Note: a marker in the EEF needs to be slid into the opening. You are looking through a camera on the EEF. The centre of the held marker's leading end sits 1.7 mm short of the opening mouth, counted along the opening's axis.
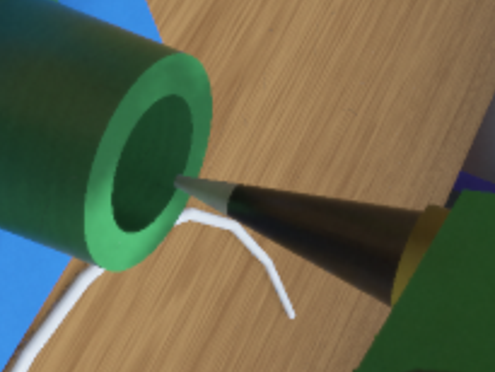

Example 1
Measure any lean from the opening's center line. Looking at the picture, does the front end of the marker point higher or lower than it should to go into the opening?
lower

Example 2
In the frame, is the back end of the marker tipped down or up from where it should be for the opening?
up

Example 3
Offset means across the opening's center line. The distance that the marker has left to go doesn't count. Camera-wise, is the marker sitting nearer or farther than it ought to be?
farther

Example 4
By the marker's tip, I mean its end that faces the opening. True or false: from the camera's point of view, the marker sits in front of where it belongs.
False

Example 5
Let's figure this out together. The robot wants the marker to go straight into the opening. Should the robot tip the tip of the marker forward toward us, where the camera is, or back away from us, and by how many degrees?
Forward toward us, 4.3 degrees.

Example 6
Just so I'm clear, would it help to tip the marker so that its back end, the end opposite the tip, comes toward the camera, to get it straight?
No
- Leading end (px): (177, 181)
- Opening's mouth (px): (154, 165)
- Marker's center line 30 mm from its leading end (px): (400, 257)
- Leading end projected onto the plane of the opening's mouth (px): (164, 176)
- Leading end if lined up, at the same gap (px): (167, 170)
